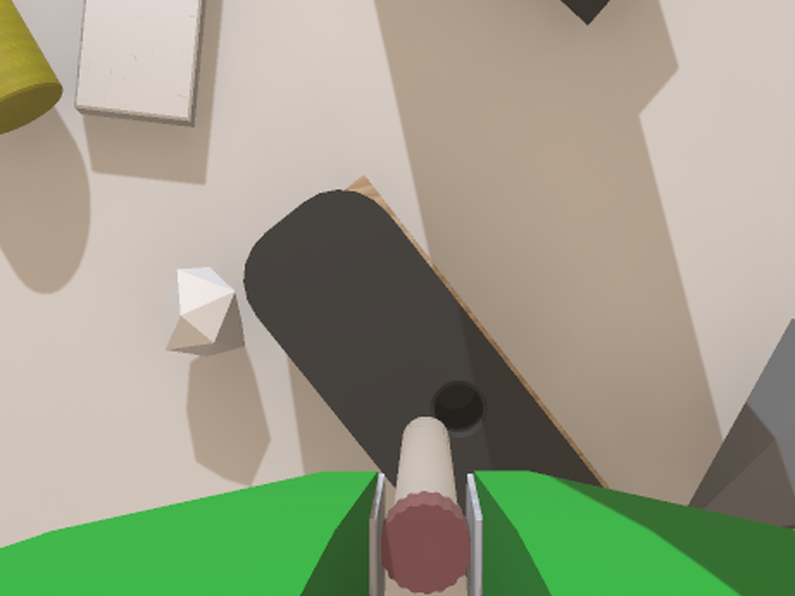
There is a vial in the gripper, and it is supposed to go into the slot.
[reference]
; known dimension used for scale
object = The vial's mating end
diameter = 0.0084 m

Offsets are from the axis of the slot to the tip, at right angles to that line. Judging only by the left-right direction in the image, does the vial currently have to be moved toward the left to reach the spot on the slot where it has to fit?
No

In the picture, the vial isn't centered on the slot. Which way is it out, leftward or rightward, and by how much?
Leftward, 6.4 mm

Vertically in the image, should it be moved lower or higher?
Higher

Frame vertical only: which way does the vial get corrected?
Toward the top

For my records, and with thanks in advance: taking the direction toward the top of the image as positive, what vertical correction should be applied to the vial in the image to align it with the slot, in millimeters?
+3.5 mm
